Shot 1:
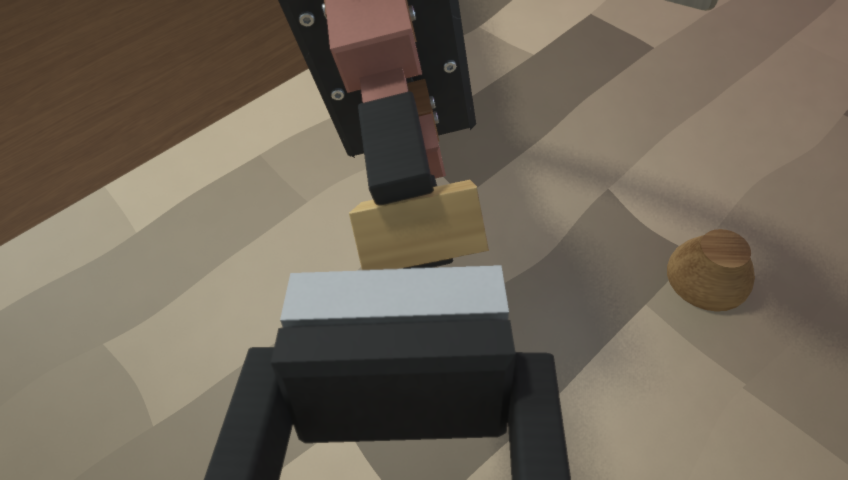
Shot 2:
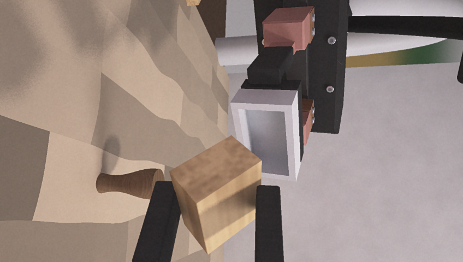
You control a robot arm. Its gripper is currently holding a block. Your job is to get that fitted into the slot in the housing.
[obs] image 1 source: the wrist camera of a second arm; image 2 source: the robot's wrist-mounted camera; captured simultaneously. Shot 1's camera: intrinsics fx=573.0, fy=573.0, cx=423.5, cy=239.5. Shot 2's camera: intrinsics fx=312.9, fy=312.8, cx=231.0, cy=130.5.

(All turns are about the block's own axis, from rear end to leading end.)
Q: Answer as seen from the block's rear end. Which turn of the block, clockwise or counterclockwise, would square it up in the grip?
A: Clockwise
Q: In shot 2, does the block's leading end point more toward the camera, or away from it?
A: Away
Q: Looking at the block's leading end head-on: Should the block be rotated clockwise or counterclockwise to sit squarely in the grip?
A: Counterclockwise
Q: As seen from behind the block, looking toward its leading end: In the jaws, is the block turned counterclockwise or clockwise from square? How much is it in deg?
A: Counterclockwise, 3°
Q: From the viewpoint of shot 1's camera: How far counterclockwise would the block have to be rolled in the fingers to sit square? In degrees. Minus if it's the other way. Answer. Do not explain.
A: 3
